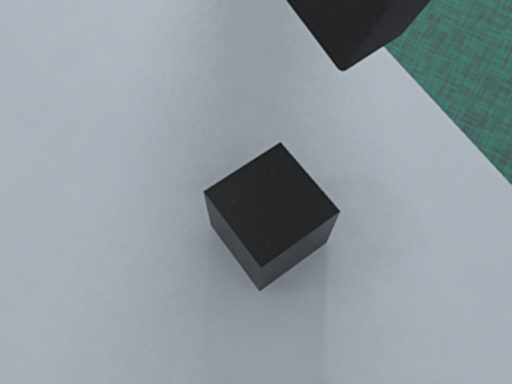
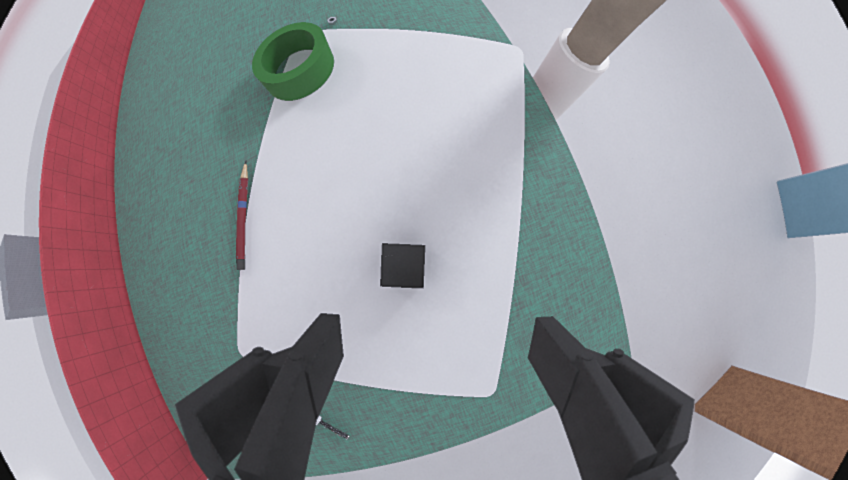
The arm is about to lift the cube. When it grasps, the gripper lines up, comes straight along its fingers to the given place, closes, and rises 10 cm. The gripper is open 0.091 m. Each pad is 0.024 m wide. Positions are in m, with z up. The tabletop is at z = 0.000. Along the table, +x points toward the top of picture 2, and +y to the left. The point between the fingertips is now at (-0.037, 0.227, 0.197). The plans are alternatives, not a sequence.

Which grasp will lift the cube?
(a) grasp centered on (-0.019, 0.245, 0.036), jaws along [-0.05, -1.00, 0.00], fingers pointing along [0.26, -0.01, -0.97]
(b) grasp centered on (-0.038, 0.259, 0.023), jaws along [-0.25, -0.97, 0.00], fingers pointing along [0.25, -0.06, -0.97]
(a)

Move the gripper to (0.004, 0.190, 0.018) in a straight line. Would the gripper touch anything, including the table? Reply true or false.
true

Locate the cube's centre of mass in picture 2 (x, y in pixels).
(403, 265)

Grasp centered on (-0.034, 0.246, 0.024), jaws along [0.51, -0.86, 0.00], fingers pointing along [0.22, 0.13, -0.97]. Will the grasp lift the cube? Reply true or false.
false

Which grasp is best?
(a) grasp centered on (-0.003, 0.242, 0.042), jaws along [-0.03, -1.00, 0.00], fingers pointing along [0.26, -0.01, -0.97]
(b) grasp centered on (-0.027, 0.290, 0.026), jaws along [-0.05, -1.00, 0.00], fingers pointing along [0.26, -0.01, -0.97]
(a)

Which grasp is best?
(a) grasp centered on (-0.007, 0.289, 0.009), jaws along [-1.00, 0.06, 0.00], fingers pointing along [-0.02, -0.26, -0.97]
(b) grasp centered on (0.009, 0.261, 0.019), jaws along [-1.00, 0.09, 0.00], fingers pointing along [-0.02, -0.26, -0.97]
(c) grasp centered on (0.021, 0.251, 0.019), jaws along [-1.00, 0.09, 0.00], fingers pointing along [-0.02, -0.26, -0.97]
(b)

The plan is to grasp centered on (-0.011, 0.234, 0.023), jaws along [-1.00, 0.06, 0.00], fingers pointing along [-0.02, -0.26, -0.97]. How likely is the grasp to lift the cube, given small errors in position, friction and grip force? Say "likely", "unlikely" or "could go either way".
likely
